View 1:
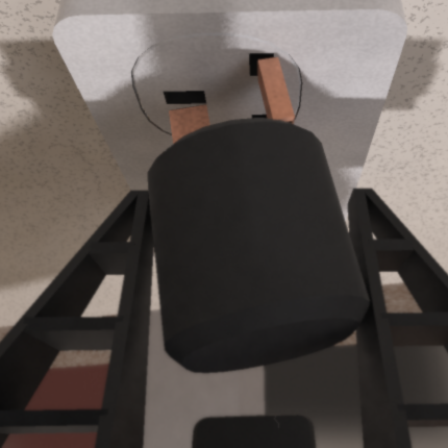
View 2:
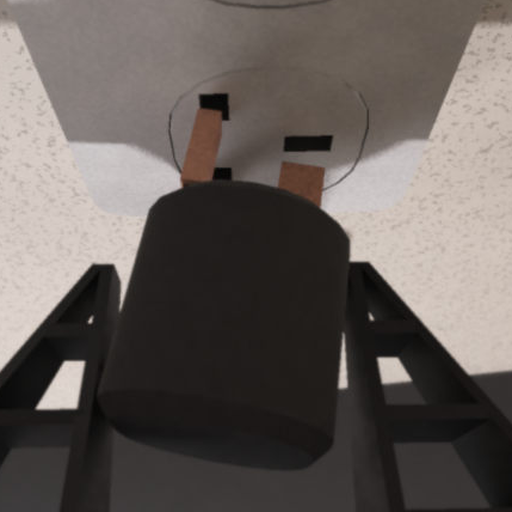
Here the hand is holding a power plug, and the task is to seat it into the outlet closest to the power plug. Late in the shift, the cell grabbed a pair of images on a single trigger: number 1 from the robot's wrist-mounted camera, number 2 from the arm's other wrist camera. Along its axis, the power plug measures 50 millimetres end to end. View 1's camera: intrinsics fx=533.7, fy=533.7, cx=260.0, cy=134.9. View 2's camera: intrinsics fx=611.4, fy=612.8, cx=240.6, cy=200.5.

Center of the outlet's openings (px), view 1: [219, 96]
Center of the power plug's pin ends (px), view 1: [223, 105]
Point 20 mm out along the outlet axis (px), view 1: [216, 178]
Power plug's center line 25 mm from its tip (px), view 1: [244, 211]
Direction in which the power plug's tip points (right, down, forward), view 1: [-0.20, -0.84, 0.51]
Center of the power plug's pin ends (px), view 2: [262, 162]
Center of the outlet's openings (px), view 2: [267, 144]
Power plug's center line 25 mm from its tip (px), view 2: [240, 286]
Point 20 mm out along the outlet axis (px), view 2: [272, 239]
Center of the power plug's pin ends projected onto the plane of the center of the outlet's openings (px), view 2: [262, 148]
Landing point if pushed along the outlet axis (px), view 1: [223, 93]
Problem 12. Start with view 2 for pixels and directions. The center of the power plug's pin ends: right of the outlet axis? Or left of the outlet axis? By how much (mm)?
1.1 mm left
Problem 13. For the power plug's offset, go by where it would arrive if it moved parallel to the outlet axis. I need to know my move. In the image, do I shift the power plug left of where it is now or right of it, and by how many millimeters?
Right of it, 1.1 mm
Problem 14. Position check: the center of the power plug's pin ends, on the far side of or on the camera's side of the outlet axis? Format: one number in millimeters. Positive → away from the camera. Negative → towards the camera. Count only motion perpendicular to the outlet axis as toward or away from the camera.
1.2
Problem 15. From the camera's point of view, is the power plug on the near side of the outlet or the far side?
The far side.
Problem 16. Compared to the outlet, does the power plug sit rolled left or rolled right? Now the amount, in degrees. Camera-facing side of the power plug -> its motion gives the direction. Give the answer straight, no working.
1 degree right
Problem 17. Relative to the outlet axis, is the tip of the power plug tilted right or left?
Right
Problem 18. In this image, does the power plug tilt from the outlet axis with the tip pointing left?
No
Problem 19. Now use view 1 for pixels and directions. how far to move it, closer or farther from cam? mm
farther, 1.4 mm
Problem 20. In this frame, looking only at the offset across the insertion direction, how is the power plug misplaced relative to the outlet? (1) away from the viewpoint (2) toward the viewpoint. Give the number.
2
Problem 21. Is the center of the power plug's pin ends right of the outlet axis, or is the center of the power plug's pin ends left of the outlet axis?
Right
